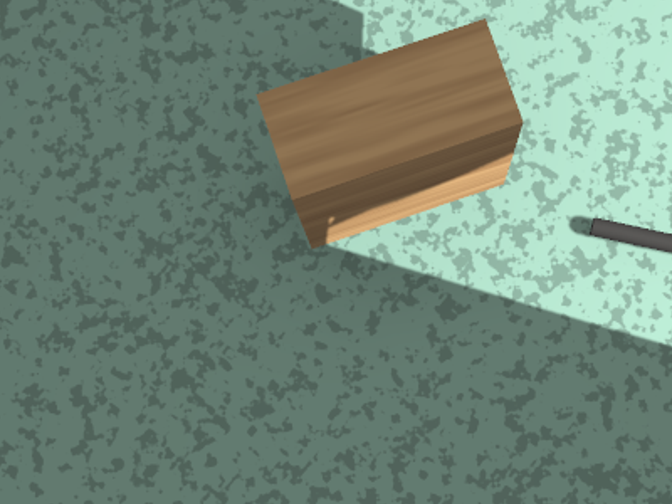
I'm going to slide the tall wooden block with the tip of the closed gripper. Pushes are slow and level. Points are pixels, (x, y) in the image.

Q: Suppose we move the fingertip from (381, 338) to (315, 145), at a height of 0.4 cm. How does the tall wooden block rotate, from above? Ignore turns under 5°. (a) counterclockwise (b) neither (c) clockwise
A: c
